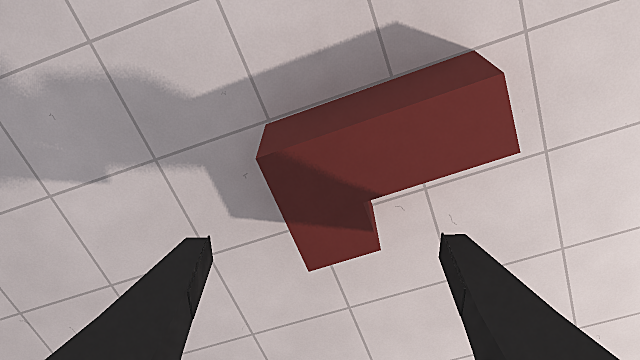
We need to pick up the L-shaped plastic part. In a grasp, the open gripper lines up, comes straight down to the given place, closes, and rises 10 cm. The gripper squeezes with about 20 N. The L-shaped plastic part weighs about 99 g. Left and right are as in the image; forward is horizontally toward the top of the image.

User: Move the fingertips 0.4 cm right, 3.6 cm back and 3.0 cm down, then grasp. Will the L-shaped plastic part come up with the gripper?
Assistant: No
